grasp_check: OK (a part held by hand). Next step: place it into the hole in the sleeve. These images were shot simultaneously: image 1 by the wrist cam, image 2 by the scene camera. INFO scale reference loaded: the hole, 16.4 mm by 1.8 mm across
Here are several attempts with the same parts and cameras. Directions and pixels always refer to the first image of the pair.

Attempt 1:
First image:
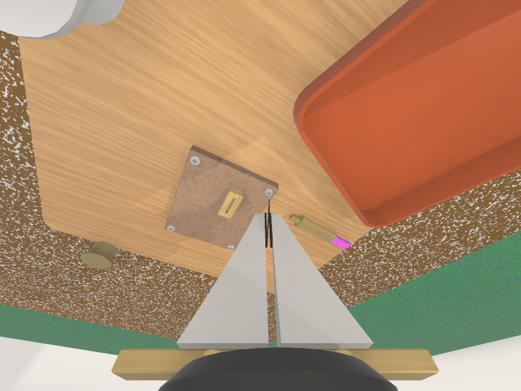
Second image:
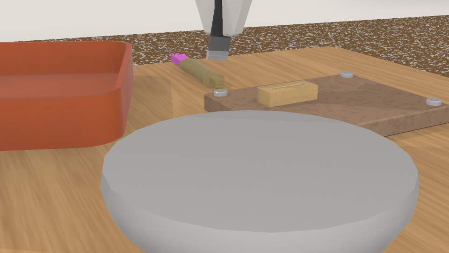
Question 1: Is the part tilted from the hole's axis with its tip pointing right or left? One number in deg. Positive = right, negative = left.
3

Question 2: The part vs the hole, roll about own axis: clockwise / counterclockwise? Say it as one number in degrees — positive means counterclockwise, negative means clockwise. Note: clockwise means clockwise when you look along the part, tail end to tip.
28

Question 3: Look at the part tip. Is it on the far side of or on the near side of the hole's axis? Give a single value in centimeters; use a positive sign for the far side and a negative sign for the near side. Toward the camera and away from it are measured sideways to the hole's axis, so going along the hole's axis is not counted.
-1.49

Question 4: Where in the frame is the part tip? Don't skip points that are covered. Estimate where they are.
(269, 202)

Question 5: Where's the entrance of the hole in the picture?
(230, 206)

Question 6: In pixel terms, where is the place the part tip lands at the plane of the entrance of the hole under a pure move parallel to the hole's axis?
(268, 193)

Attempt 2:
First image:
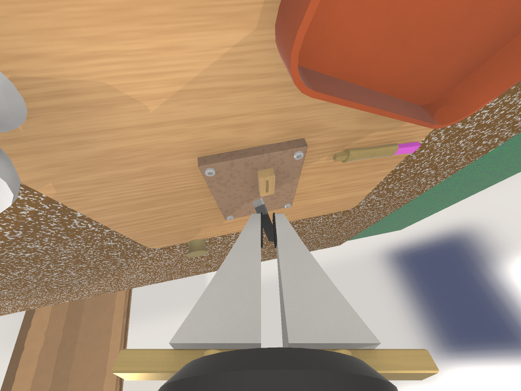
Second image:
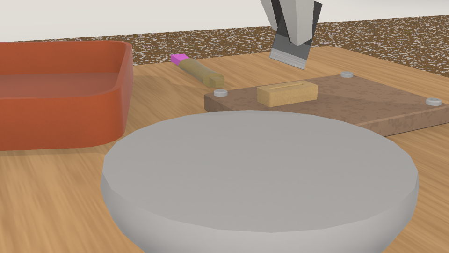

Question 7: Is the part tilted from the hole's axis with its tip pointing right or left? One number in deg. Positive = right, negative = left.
-8

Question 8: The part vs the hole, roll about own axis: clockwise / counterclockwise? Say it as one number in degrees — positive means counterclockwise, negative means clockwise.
-15

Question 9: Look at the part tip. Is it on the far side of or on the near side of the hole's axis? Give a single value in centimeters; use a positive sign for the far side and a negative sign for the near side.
-0.90

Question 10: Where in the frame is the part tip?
(256, 200)

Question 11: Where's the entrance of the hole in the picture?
(267, 186)

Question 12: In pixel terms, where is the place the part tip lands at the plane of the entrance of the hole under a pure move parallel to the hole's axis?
(252, 183)

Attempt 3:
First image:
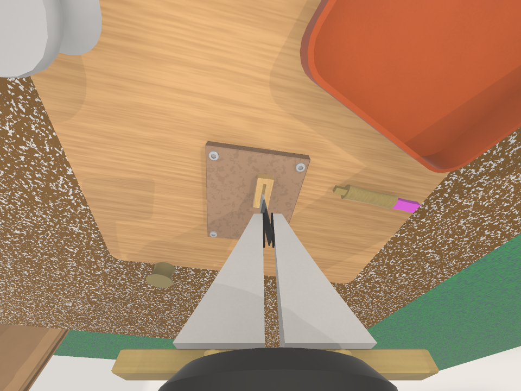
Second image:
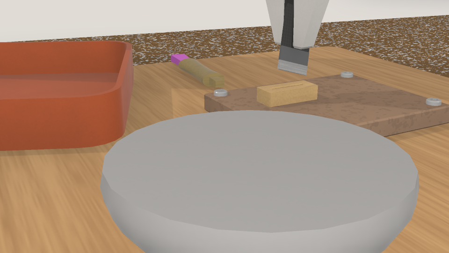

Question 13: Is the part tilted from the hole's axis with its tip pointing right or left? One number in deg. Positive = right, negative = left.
-11

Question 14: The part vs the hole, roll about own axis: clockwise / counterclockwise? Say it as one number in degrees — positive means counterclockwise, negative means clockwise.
4

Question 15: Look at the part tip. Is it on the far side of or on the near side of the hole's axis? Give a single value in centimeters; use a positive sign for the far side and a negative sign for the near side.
0.11

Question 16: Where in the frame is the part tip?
(261, 201)

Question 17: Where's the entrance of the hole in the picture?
(263, 194)

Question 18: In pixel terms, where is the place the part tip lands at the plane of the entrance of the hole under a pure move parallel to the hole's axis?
(261, 195)

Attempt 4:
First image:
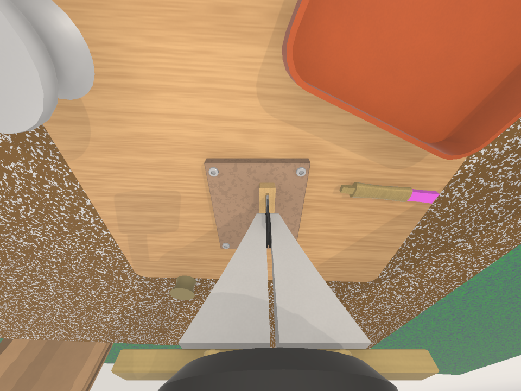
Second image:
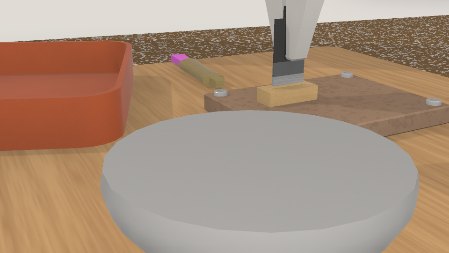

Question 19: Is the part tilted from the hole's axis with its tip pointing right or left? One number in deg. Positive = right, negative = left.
0

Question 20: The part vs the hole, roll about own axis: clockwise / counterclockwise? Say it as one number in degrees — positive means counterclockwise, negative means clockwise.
0

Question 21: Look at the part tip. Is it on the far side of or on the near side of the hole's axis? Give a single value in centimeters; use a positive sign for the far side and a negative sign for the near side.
0.00

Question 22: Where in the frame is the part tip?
(267, 204)

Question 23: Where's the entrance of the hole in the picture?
(267, 203)

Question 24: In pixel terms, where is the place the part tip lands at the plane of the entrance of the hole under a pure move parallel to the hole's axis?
(267, 203)
